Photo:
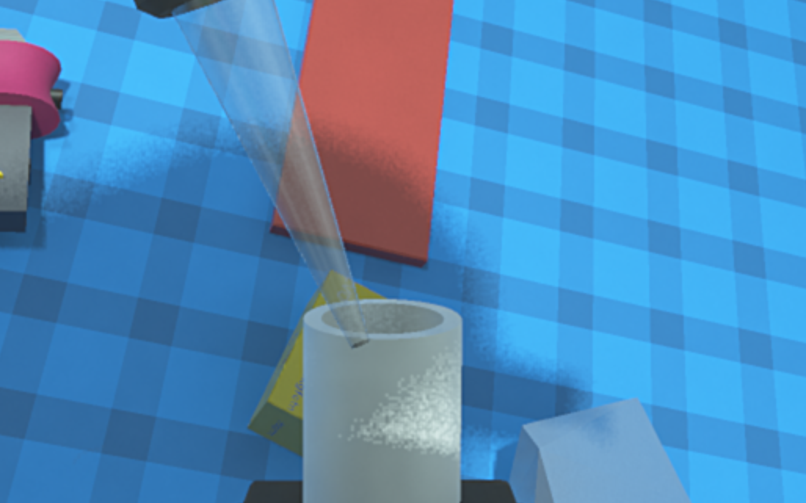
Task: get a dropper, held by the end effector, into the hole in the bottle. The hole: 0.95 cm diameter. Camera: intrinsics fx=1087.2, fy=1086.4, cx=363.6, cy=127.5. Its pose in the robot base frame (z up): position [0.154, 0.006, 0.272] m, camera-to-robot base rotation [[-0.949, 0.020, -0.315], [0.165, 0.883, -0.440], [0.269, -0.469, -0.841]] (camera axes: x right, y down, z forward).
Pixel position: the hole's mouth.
(382, 317)
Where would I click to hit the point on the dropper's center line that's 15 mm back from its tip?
(274, 130)
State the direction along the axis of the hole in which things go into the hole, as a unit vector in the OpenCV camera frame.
[0.00, 1.00, 0.08]
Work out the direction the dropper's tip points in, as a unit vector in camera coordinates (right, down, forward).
[0.37, 0.93, 0.05]
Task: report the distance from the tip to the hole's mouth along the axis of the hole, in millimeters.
1.6
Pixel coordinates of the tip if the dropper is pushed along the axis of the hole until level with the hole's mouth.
(360, 367)
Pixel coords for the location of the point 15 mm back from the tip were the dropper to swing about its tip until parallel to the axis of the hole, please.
(361, 114)
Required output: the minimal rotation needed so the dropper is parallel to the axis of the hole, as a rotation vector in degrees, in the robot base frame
[-8, -11, -17]
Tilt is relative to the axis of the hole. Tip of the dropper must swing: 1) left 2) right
1
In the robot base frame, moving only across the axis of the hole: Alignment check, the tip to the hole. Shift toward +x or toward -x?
-x
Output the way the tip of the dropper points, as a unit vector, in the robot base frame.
[-0.35, 0.86, -0.38]
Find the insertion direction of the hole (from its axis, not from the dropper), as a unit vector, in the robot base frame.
[0.00, 0.85, -0.53]
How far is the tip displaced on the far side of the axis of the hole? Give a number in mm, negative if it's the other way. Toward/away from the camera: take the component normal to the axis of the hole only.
-13.1
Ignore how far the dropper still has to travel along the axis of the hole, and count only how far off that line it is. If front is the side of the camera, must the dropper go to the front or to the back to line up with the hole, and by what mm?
To the back, 13.1 mm.
